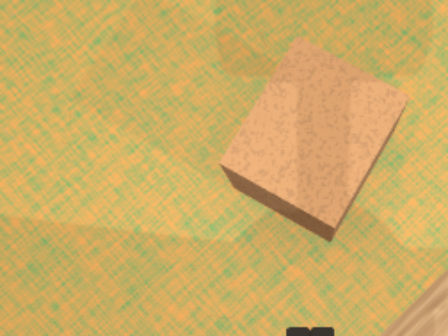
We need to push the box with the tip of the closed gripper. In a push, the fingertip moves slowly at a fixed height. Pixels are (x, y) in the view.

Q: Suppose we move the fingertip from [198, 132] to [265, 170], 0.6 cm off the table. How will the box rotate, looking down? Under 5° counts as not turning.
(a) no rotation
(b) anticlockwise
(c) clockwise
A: b
